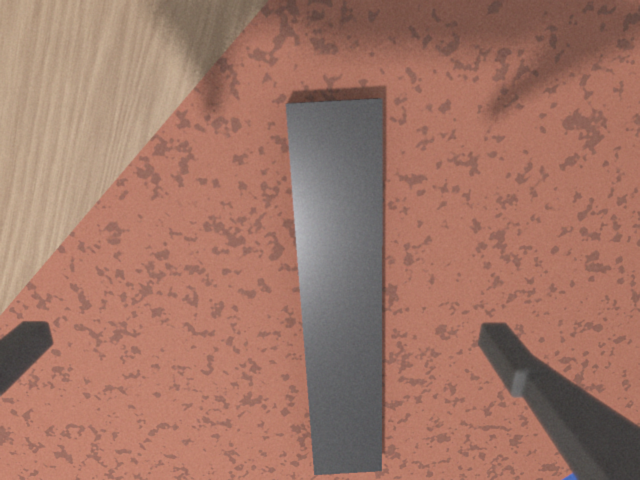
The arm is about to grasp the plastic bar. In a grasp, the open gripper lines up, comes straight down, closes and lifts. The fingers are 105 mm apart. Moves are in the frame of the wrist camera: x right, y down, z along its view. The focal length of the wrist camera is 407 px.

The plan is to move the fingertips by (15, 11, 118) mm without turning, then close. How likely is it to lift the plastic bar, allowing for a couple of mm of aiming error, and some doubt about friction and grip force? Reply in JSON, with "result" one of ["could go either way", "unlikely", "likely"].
{"result": "likely"}

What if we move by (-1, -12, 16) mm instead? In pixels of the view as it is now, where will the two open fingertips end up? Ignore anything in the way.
(87, 277) and (453, 279)
